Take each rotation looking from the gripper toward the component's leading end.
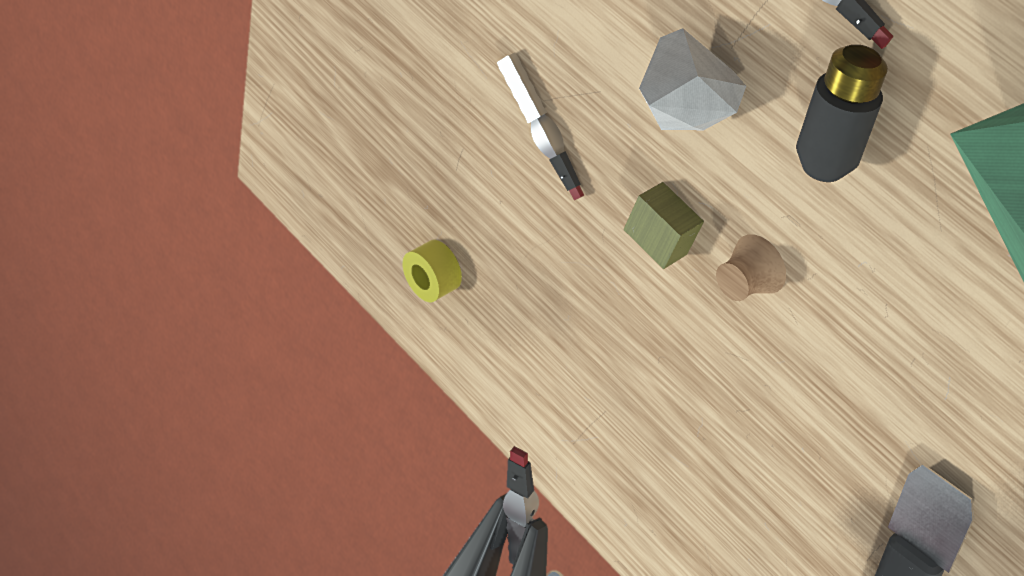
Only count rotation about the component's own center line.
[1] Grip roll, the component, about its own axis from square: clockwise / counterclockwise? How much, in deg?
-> 13° clockwise
